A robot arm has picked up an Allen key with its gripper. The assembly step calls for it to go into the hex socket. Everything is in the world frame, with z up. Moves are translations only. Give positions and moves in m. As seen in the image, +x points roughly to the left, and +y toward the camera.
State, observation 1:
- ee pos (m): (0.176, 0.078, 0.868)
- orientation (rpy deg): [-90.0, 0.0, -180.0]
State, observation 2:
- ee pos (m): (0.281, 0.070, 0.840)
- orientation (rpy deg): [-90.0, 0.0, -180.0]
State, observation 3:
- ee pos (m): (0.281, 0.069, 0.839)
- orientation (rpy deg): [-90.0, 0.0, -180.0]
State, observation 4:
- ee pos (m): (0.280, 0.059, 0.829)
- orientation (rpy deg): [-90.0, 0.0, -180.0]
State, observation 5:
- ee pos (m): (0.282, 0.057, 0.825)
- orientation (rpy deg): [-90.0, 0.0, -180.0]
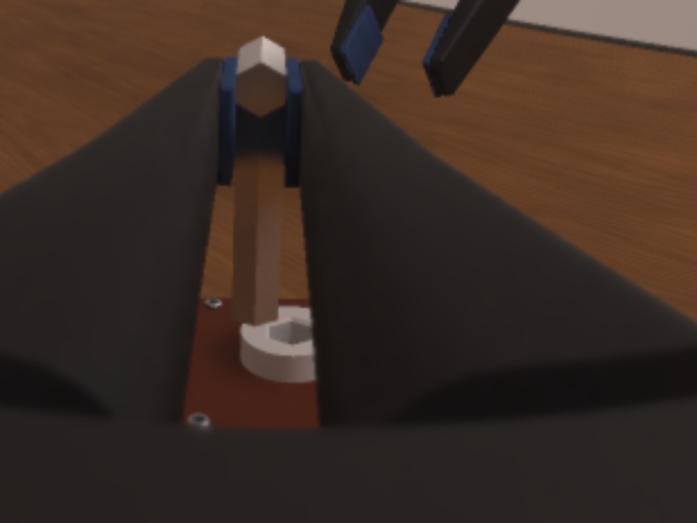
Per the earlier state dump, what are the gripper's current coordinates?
(0.282, 0.057, 0.825)

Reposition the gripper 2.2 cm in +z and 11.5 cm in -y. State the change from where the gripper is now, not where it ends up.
(0.000, -0.115, 0.022)

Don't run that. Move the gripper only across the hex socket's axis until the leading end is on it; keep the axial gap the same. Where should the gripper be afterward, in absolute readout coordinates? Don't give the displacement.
(0.274, 0.040, 0.825)

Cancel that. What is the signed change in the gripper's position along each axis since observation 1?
(0.106, -0.021, -0.043)
